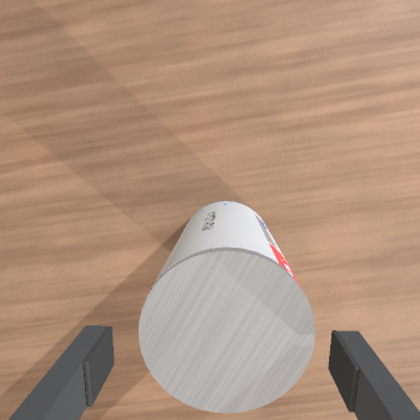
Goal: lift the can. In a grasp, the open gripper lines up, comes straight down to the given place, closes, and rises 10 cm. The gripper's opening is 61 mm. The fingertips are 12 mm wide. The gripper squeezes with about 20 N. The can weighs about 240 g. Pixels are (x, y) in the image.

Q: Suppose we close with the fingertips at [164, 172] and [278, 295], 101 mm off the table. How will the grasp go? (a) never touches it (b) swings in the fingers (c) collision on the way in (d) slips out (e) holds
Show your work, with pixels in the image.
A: Way in: a finger hits the can at [309, 321].
Answer: c
